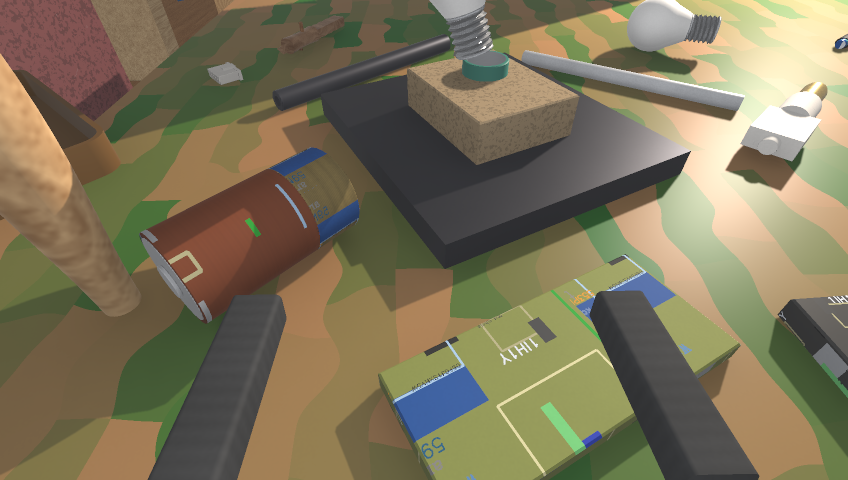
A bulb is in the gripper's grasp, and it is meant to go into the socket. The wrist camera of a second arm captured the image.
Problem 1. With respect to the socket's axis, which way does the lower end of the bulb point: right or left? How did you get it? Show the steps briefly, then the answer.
Lower end at (474, 52)
20 mm back along its center line: (462, 2)
If it were straight, that would be at (478, 1)
The difference has a component of 15.8 px left
At about 2.51 px/mm, that's 15.8 / 2.51 = 6.3 mm
Its back end leans asin(6.3 / 20) = 18° that way, so its lower end points right
Final answer: right
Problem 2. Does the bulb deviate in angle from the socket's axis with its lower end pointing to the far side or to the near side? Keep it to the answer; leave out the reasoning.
near side
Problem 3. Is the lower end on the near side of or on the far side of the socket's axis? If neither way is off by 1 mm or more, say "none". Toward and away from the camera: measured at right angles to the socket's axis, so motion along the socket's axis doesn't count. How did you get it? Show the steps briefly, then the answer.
Lower end at (474, 52), socket at (485, 58)
Gap along the axis ≈ 7.1 mm
Pushed straight in, it lands at (473, 69)
Its miss has a component of 11.5 px to the near side
Scale that way ≈ 0.85 px/mm
Offset = 11.5 / 0.85 = 13.5 mm
Final answer: near side
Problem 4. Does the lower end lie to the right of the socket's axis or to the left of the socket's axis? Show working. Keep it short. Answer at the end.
Lower end at (474, 52), socket at (485, 58)
Gap along the axis ≈ 7.1 mm
Pushed straight in, it lands at (473, 69)
Its miss has a component of 11.3 px left
Scale that way ≈ 2.23 px/mm
Offset = 11.3 / 2.23 = 5.1 mm
Final answer: left
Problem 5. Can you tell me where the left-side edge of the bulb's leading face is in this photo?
(457, 58)
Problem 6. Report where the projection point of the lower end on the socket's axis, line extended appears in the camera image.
(487, 42)
